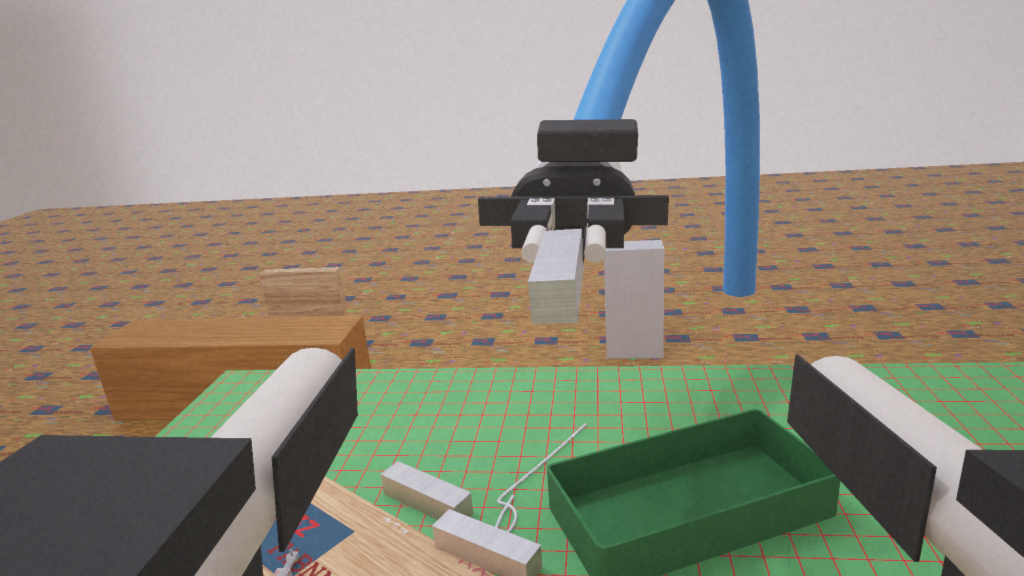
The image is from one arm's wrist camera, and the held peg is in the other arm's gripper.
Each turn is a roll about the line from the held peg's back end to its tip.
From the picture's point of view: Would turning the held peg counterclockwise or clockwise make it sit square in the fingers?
clockwise

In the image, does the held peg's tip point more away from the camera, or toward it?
toward

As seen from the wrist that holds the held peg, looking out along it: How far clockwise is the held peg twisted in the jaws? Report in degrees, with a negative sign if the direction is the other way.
4
